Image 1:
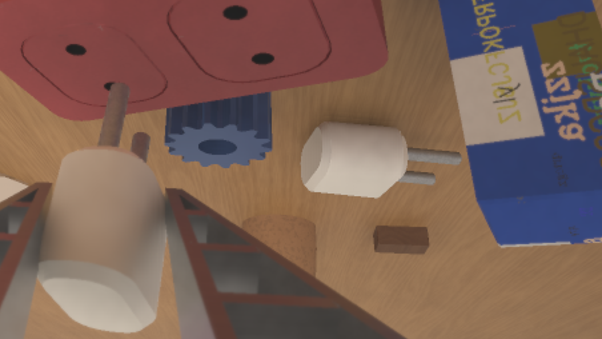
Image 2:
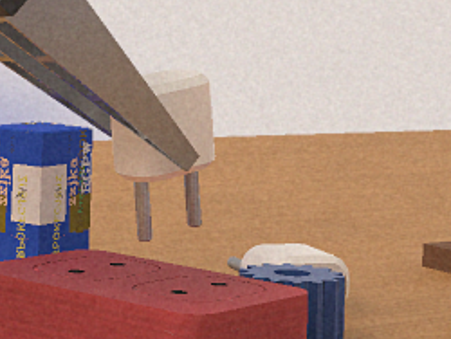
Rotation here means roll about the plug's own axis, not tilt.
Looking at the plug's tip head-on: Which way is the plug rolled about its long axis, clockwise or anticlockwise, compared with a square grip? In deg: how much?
Clockwise, 18°
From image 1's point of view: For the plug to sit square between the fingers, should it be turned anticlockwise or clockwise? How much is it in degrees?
Clockwise, 18°
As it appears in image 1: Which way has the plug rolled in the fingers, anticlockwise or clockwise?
Anticlockwise
